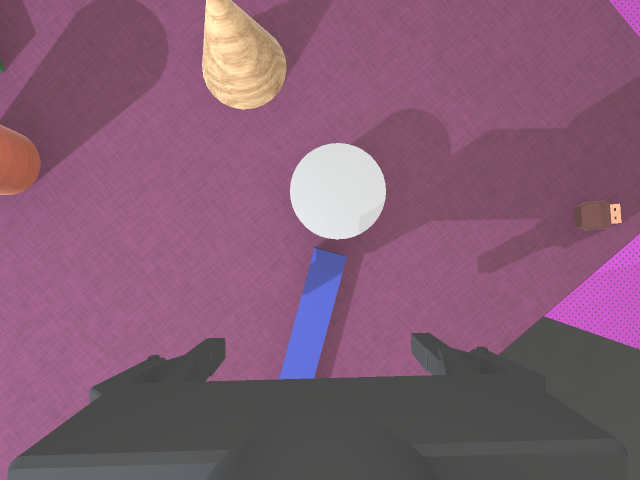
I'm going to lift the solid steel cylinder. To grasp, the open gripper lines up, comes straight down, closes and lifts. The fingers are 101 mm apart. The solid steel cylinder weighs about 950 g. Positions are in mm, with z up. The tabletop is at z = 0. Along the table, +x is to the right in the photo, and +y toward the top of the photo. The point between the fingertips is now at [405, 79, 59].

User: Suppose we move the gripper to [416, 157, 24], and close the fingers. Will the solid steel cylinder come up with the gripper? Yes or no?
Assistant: Yes

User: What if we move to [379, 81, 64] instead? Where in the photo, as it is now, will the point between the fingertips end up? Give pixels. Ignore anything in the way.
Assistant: [269, 345]

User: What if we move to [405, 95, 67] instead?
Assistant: [318, 319]
